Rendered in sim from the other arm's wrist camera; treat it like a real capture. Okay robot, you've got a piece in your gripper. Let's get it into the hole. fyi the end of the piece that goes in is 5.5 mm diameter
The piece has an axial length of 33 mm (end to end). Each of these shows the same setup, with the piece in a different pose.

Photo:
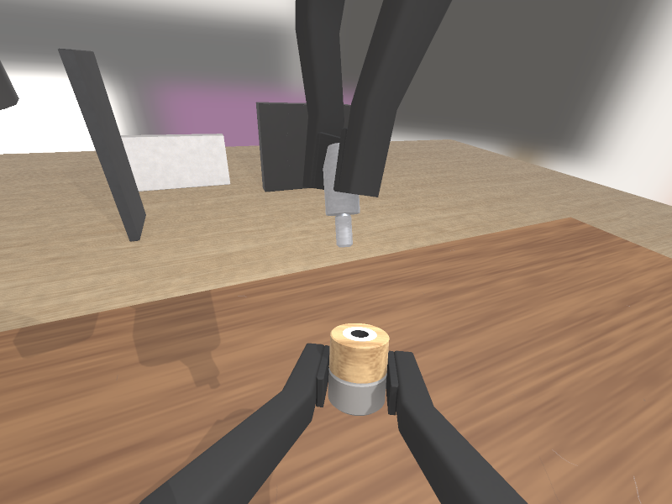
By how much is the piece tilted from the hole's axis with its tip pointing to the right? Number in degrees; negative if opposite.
+6.0

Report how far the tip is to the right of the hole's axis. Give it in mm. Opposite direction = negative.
-6.5

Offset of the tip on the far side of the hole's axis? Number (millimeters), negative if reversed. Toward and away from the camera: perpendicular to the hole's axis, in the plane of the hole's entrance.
+1.9
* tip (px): (344, 246)
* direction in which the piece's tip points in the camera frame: [0.06, 1.00, 0.05]
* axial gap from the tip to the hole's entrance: 29.5 mm

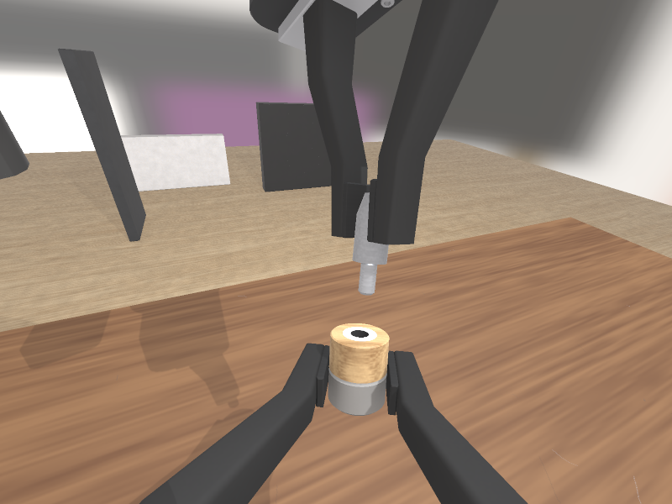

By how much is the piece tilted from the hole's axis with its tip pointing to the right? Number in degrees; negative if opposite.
-2.5

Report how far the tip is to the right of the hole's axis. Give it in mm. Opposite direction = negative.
+1.4

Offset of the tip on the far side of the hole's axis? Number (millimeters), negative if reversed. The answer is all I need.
+0.6
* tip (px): (366, 293)
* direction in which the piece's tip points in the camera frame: [-0.09, 0.99, 0.10]
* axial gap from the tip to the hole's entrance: 14.0 mm

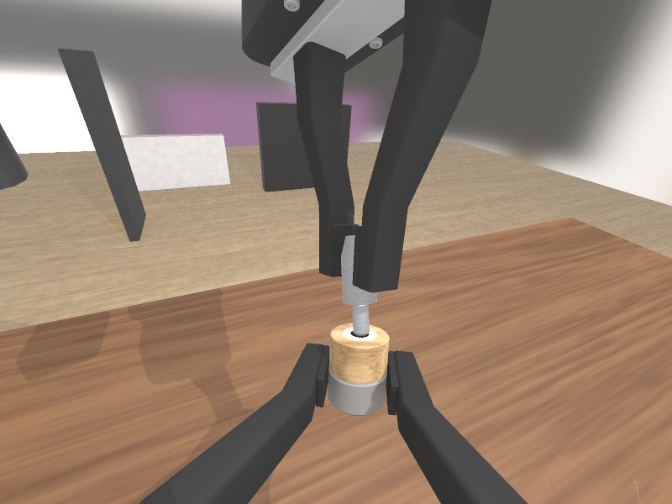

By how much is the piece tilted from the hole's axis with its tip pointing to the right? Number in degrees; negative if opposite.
+5.9

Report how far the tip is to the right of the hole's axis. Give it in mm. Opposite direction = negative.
+0.6

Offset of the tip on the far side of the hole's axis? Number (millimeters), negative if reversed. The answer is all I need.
-1.3
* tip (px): (361, 334)
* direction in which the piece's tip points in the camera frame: [0.05, 1.00, 0.00]
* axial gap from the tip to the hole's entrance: 0.5 mm

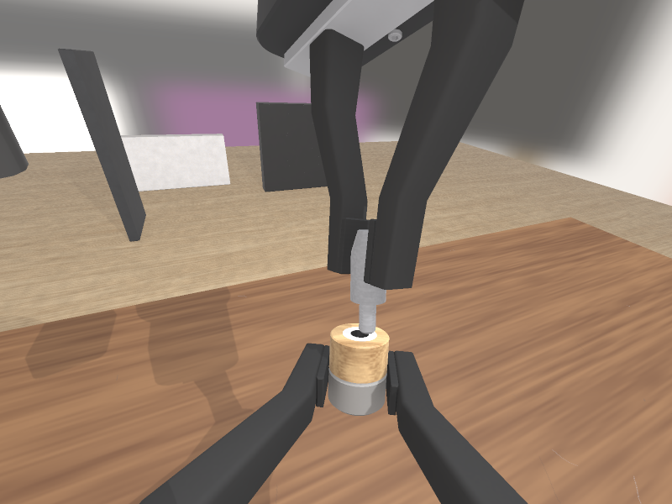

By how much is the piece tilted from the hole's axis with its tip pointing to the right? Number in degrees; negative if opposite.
+1.7

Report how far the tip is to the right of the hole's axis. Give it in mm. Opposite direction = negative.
+2.4

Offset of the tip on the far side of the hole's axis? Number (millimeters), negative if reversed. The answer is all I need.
-3.3
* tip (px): (367, 331)
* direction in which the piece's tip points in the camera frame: [-0.01, 0.99, 0.15]
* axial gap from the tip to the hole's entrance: 2.4 mm

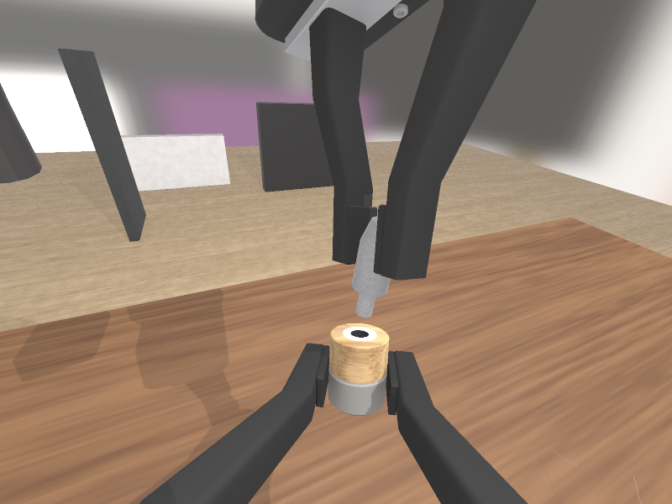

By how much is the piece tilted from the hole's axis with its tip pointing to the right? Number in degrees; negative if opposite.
-7.7

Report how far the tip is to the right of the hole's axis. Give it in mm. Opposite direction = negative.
+0.9

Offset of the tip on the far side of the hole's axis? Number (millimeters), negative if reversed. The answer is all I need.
-1.3
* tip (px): (363, 314)
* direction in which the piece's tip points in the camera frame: [-0.14, 0.90, 0.42]
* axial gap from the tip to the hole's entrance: 7.4 mm

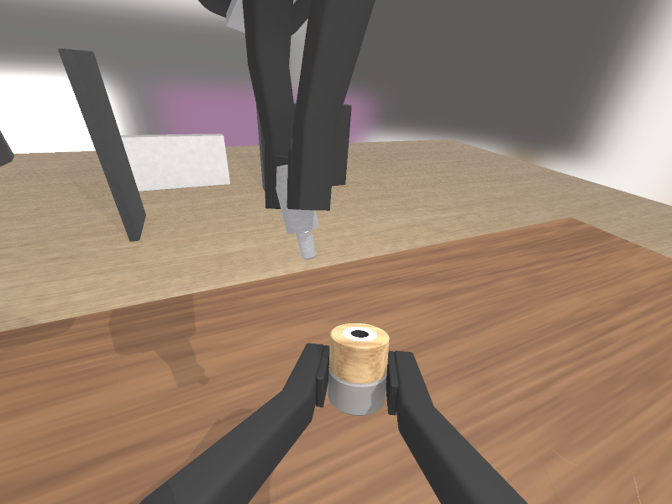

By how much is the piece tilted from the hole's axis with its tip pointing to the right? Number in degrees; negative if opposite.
+13.1

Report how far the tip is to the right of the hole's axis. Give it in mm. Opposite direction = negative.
-18.9

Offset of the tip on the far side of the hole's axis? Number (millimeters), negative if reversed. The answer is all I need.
+10.3
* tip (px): (309, 257)
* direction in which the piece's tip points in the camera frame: [0.19, 0.93, 0.30]
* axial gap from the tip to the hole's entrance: 24.0 mm

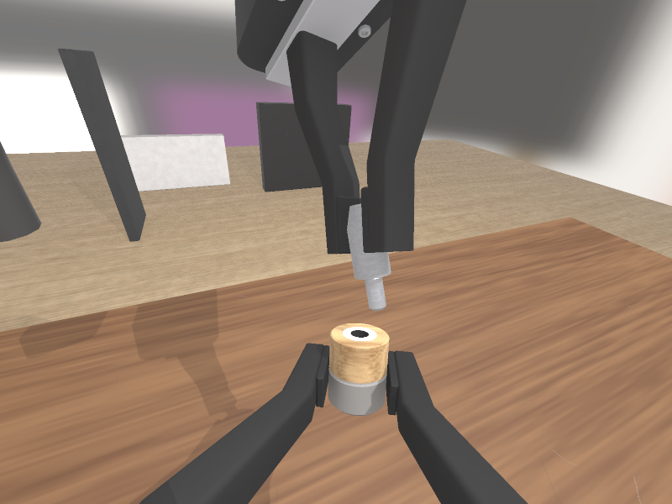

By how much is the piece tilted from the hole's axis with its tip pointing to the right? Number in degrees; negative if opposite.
+12.0

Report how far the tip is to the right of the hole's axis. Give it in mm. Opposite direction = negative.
+5.5

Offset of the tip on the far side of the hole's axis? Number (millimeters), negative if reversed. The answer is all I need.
-5.1
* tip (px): (377, 308)
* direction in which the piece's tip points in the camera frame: [0.16, 0.98, 0.09]
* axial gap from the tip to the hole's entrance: 11.0 mm

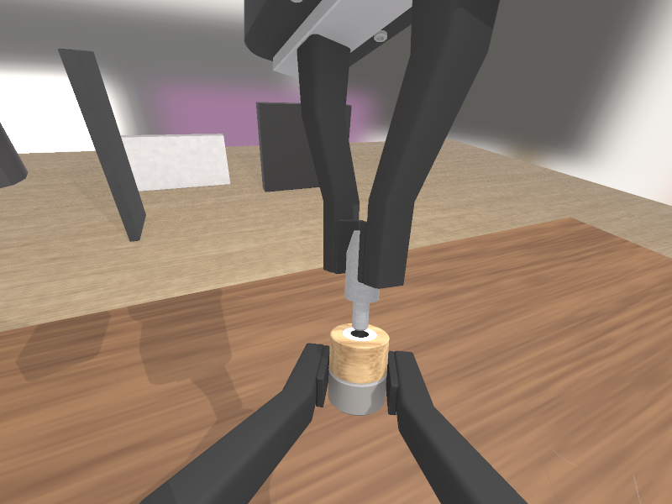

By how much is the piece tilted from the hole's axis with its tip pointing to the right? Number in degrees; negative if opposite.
0.0

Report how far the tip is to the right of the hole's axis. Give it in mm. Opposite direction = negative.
0.0

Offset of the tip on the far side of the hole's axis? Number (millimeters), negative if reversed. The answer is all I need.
0.0
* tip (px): (359, 328)
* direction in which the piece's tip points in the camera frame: [-0.04, 0.99, 0.13]
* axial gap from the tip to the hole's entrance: 1.8 mm
